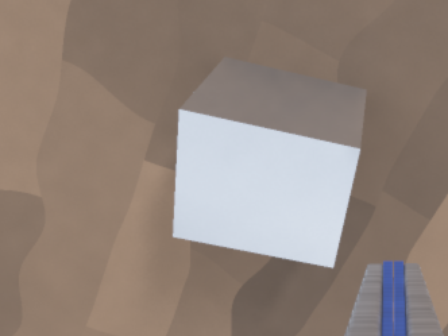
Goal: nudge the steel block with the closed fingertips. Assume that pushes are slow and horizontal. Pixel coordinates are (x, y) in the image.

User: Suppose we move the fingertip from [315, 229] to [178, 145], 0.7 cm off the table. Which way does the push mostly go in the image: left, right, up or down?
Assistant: left

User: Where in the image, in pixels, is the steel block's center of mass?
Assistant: [276, 157]

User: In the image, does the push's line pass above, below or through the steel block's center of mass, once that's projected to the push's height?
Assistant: Below it

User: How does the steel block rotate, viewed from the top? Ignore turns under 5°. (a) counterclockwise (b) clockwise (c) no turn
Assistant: b
